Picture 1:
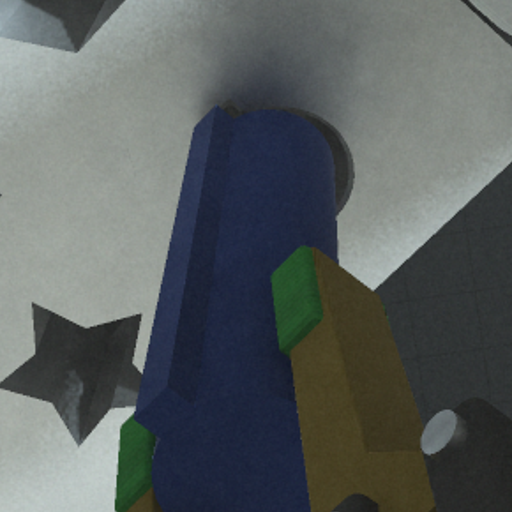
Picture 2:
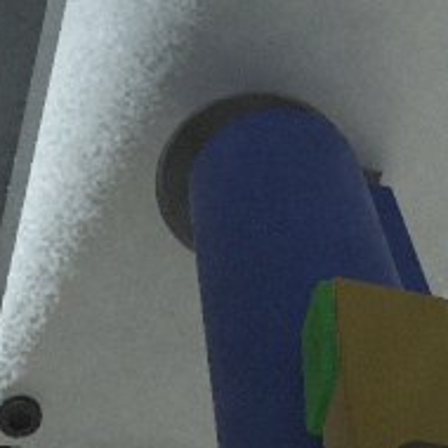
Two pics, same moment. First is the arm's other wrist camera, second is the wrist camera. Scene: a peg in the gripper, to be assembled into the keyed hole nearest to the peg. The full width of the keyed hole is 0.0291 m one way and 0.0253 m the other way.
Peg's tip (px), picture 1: (269, 169)
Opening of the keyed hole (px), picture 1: (282, 173)
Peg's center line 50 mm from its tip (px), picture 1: (260, 312)
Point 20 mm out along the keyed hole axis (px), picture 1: (278, 222)
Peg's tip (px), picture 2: (276, 188)
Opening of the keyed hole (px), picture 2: (254, 181)
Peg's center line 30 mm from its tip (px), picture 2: (300, 292)
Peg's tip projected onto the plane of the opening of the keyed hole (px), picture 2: (274, 183)
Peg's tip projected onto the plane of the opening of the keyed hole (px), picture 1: (270, 165)
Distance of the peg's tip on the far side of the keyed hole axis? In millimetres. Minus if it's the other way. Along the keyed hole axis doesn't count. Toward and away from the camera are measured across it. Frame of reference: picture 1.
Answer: -2
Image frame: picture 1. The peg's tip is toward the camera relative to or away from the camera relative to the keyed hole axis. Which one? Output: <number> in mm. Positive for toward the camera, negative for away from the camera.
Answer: 2
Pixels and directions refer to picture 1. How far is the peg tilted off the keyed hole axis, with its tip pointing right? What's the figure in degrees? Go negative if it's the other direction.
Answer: -1
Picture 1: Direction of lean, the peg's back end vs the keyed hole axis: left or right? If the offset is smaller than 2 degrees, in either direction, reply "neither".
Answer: neither
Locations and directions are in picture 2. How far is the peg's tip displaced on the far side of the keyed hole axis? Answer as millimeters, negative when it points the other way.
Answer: 1
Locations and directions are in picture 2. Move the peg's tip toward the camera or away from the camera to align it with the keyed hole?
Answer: Toward
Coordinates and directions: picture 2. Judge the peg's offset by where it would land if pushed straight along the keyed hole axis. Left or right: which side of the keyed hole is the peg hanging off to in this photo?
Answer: right
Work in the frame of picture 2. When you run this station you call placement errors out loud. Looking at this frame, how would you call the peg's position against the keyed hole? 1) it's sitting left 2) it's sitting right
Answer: 2
